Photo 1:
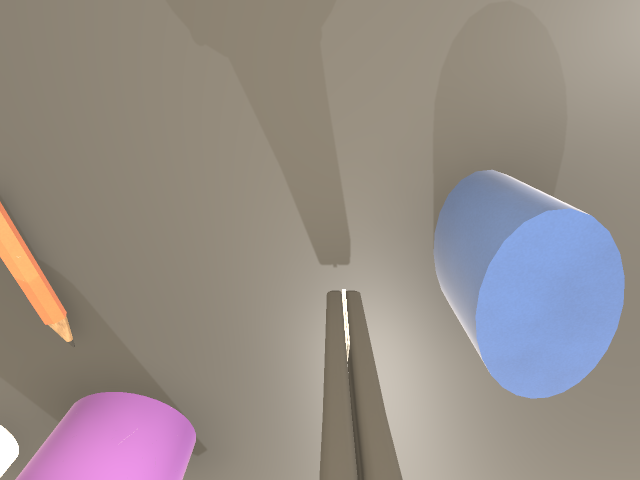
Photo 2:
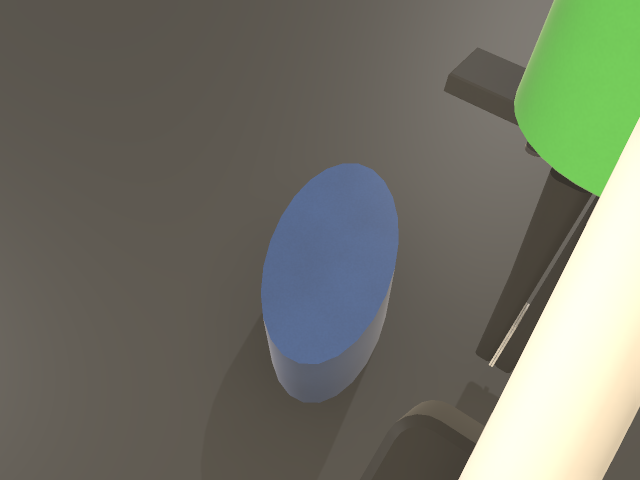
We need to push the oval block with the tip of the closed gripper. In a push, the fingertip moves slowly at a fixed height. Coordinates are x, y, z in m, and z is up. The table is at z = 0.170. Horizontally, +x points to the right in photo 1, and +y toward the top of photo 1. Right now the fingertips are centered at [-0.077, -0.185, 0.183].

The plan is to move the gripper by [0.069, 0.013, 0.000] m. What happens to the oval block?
It slides along with almost no turn.
